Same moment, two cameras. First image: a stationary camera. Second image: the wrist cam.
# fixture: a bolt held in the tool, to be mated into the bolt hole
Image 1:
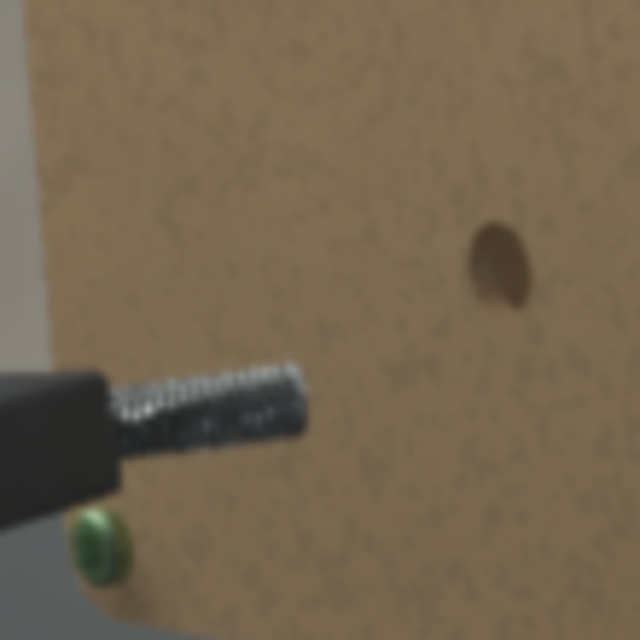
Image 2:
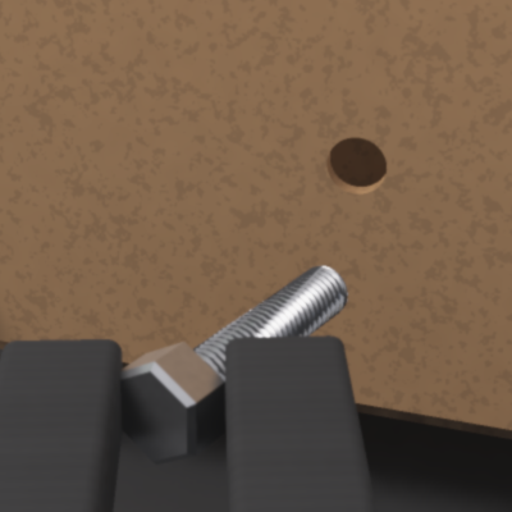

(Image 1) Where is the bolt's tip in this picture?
[298, 401]

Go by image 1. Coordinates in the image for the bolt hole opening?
[499, 269]

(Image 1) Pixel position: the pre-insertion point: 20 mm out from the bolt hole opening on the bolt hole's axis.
[258, 317]

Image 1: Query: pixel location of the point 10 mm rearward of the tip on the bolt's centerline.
[146, 421]

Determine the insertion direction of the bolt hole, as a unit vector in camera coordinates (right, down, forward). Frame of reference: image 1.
[0.71, -0.11, 0.70]

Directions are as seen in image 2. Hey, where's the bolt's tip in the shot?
[326, 289]

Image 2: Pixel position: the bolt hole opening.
[356, 165]

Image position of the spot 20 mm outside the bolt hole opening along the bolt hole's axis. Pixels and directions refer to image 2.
[325, 244]

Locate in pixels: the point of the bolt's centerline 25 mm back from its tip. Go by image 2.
[167, 404]

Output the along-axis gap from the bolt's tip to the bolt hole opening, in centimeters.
1.75 cm

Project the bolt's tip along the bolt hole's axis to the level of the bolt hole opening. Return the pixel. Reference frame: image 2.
[353, 216]

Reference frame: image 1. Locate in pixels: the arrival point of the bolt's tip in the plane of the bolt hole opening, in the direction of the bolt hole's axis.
[507, 357]

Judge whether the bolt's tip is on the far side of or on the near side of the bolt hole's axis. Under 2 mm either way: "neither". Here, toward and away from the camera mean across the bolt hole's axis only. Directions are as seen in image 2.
Far side

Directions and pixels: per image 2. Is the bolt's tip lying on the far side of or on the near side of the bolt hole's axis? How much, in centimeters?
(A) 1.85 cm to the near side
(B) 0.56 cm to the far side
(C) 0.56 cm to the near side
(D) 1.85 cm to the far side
B

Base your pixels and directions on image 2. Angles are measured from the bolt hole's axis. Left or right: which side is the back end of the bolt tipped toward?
Left

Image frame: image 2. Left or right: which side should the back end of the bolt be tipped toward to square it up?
Right

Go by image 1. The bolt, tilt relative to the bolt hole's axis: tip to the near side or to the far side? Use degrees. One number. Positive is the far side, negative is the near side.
-20
